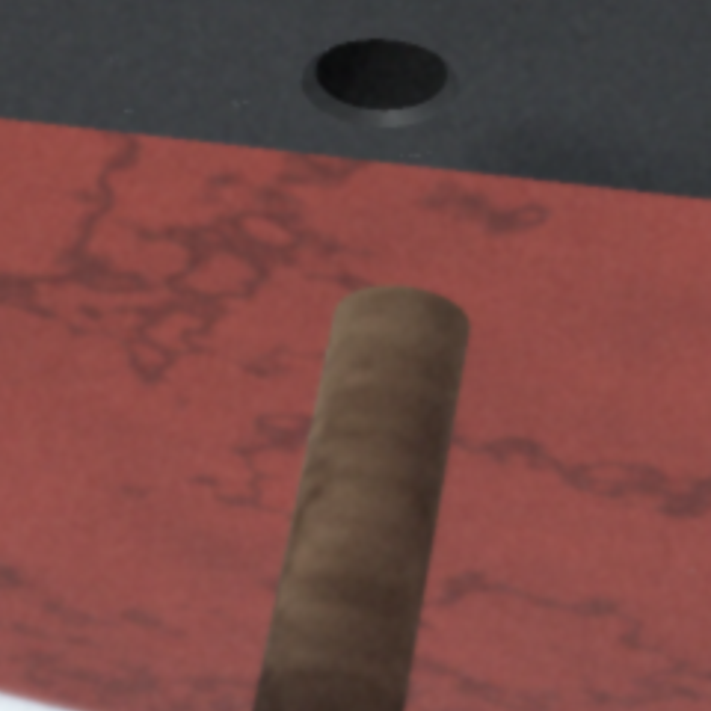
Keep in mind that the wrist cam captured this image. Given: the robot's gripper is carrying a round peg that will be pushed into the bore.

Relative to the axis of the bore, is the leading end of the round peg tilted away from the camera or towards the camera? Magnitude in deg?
5.5° away

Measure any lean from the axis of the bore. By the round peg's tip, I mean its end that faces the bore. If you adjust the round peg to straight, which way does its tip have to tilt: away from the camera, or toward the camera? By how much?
Toward the camera, 5.5 degrees

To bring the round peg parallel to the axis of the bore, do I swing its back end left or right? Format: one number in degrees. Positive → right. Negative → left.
+1.8
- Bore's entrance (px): (378, 84)
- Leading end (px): (401, 322)
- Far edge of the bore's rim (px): (374, 120)
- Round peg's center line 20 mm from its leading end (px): (357, 552)
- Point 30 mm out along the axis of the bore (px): (323, 419)
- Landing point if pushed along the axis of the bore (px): (436, 90)
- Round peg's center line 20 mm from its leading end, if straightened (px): (364, 563)
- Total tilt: 5.7°
